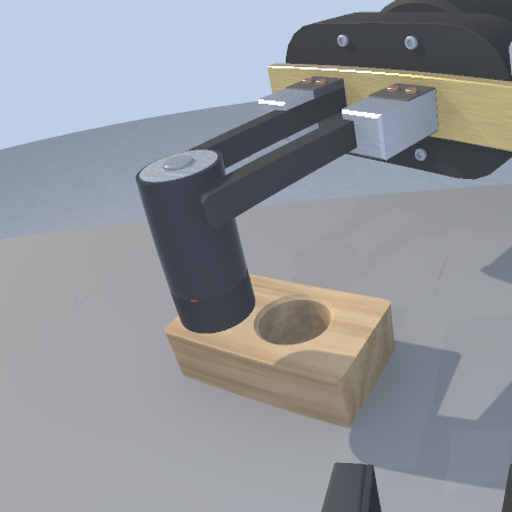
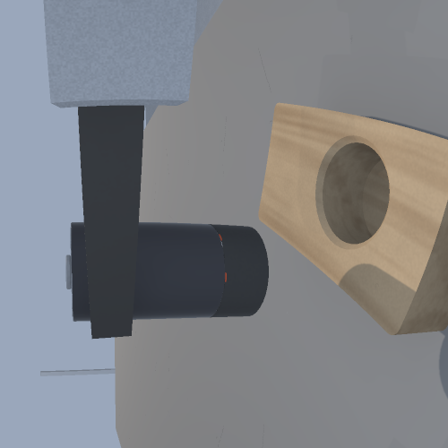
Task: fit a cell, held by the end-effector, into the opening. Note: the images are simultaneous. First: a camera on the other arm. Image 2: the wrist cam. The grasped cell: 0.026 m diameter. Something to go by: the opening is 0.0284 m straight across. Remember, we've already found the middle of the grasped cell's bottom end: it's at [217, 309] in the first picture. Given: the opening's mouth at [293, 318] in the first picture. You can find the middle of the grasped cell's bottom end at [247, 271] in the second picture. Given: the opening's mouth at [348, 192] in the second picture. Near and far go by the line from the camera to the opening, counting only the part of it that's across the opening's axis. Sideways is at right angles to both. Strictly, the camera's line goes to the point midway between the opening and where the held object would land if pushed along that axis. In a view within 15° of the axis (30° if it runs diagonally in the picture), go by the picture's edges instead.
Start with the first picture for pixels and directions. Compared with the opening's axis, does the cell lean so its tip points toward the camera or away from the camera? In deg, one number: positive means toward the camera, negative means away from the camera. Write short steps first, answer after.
If it were straight, the cell would be seen about 57° from end-on
It's seen about 57° from end-on
Its rear end leans 57 - 57 = 0°
So: 0
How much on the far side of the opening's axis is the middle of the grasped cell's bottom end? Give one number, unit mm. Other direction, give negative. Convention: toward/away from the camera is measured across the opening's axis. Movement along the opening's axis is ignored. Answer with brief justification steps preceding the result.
The first picture: tip at [217, 309], opening at [293, 318]
The second picture: tip at [247, 271], opening at [348, 192]
Let g be the gap along the axis, d the offset away from the first picture's camera, and s the offset to the right in the first picture
s ≈ -25.3 mm
In the first picture it looks 8.1 mm out along the axis: 0.81 g + 0.59 d + 0.05 s = 8.1
In the second picture it looks 27.1 mm across the axis (down is positive): -0.84 d - 0.54 s = 27.1
Solving: g = 23.2 mm, d = -16.0 mm
So: -16.0
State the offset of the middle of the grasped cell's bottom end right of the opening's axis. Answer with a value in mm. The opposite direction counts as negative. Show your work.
Tip at [217, 309], opening at [293, 318]
Gap along the axis ≈ 23.0 mm
Pushed straight in, it lands at [235, 361]
Its miss has a component of 68.2 px left
Scale that way ≈ 2.7 px/mm
Offset = 68.2 / 2.7 = 25.3 mm
So: -25.3
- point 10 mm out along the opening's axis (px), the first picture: [288, 296]
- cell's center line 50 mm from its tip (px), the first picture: [178, 164]
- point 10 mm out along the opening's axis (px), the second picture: [321, 186]
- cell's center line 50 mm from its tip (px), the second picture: [71, 272]
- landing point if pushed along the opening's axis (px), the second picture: [310, 273]
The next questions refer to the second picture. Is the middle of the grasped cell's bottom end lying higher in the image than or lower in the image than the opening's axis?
lower
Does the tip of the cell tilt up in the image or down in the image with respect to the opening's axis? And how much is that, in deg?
0°
